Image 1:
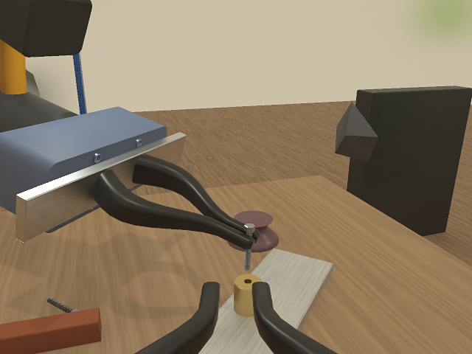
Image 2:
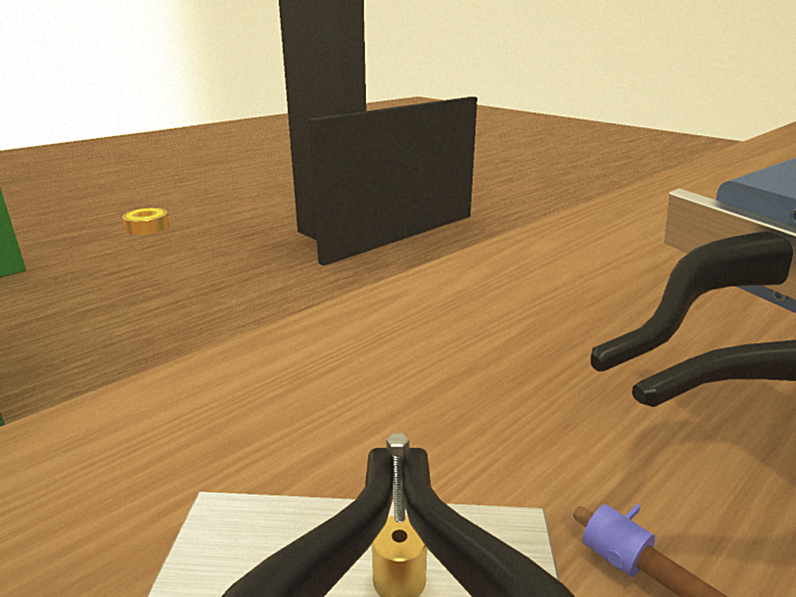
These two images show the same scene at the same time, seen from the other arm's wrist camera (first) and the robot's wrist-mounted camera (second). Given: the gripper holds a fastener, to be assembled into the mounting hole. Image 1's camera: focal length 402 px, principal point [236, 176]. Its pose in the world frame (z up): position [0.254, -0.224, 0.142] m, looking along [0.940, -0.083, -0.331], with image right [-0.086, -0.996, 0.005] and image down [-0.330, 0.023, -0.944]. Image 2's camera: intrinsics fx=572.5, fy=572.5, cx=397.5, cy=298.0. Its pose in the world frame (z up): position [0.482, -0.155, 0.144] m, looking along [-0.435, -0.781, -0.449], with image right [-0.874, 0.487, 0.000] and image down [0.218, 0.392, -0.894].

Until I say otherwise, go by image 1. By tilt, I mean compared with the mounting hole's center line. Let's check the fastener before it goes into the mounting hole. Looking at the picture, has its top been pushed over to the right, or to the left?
Right
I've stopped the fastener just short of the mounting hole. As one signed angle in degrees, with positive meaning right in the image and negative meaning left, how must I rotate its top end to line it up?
-2°
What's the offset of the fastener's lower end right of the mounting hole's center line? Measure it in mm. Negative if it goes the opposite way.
-1
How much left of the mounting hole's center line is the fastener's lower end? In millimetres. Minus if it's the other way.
1
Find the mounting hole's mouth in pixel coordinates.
[248, 281]
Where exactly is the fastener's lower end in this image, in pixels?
[247, 269]
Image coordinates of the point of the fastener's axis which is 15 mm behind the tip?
[248, 243]
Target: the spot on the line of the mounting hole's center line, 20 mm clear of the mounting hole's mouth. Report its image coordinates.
[248, 247]
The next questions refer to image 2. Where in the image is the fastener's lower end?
[399, 518]
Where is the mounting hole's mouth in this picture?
[399, 536]
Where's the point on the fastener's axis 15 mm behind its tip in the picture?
[398, 472]
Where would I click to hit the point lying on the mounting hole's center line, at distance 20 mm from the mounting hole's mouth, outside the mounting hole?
[399, 477]
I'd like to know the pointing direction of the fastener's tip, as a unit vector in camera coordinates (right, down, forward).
[0.02, 0.91, 0.42]
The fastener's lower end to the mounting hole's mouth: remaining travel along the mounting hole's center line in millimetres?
7 mm
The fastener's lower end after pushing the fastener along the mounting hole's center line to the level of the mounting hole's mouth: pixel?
[399, 538]
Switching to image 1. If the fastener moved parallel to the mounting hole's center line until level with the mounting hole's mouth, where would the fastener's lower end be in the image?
[246, 281]
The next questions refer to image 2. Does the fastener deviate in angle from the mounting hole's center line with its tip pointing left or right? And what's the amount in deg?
right, 1°
